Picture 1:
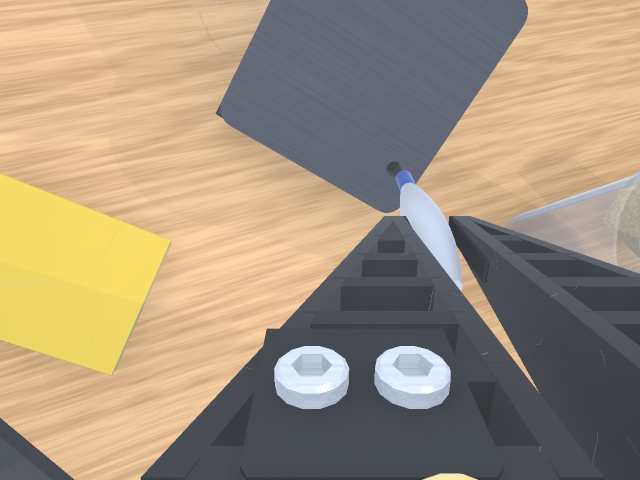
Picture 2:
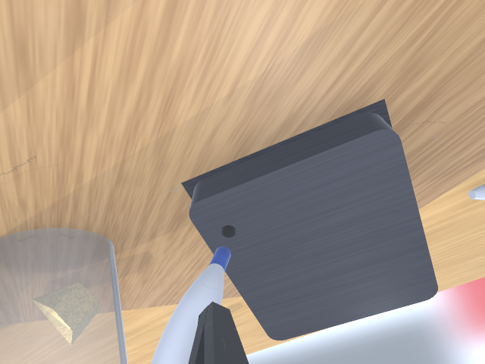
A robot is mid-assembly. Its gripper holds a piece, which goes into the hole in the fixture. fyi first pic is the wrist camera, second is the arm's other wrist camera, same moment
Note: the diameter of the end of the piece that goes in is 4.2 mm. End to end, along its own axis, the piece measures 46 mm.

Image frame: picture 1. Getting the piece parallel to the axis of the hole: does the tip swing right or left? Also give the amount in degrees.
2.7° right
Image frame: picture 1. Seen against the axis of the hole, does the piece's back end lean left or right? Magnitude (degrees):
2.7° right
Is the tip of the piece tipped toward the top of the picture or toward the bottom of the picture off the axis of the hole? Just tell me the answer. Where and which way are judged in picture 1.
up
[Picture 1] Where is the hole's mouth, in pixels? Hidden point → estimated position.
(394, 169)
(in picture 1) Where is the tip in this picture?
(403, 177)
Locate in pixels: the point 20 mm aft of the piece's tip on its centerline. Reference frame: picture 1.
(420, 216)
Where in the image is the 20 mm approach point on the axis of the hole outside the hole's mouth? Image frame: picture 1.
(406, 187)
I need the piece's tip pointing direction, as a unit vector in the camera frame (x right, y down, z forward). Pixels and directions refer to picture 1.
[-0.05, -0.56, 0.83]
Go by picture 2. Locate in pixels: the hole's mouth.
(228, 231)
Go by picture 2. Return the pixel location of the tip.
(223, 252)
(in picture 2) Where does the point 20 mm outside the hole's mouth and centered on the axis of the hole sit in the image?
(225, 285)
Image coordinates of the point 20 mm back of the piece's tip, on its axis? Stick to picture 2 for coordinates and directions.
(199, 308)
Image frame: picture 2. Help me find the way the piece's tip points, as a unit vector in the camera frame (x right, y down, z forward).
[0.21, -0.42, 0.88]
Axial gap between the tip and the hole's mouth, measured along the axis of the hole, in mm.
7.8 mm
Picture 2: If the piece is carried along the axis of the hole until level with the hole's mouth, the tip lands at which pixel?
(224, 233)
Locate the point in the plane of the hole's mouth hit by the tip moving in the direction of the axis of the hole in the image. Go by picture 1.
(398, 170)
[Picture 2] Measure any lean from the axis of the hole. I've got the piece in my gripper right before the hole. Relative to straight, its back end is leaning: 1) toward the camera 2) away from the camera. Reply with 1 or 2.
1
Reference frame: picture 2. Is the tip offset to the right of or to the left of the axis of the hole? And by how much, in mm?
1.0 mm left
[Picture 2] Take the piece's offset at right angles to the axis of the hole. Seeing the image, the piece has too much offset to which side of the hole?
The left
